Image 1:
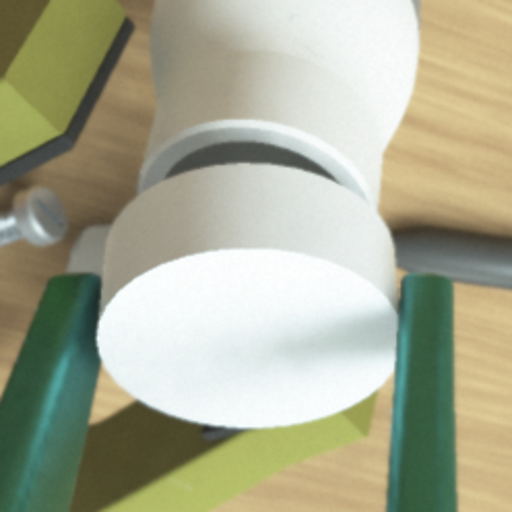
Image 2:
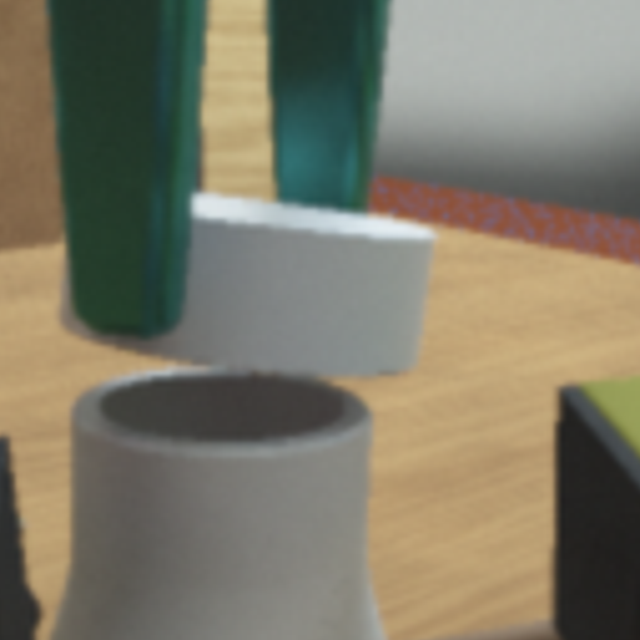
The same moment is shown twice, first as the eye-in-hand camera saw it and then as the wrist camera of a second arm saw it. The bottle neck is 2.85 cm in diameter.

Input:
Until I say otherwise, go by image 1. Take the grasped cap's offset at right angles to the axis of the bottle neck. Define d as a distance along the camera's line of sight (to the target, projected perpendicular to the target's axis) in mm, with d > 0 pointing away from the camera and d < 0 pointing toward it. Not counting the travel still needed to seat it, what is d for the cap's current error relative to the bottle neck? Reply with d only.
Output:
2
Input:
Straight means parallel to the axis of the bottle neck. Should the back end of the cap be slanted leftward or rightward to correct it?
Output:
It should be slanted leftward.
